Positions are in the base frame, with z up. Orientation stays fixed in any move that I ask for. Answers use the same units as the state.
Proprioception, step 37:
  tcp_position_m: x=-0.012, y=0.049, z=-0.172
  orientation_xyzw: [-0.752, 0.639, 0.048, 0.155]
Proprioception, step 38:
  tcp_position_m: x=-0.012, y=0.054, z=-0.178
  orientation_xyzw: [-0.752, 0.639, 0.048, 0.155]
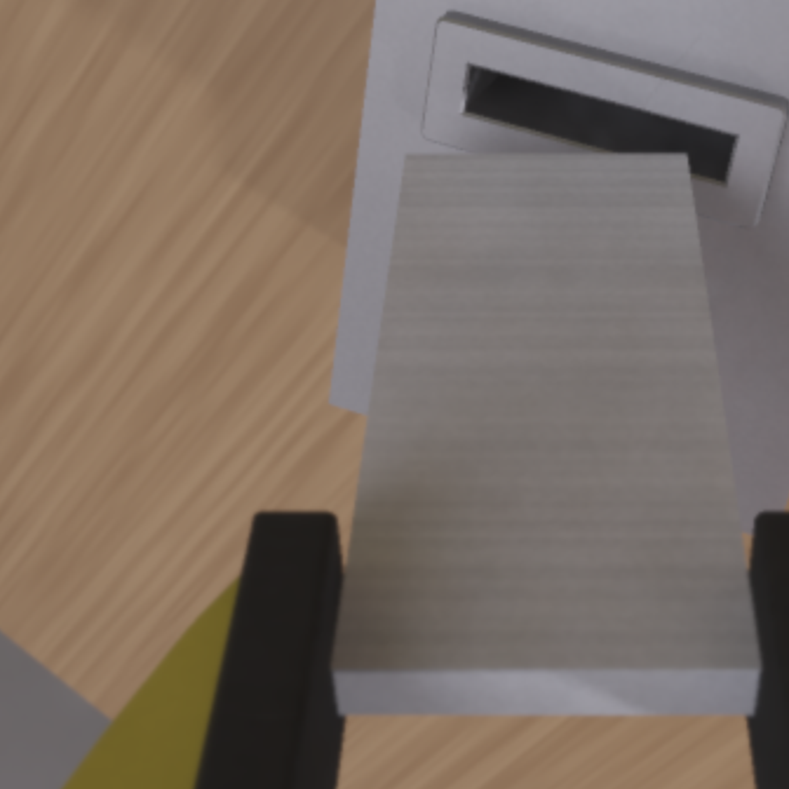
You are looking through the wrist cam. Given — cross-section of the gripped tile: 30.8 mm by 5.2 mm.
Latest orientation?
[-0.752, 0.639, 0.048, 0.155]

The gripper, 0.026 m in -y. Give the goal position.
x=-0.012, y=0.028, z=-0.178
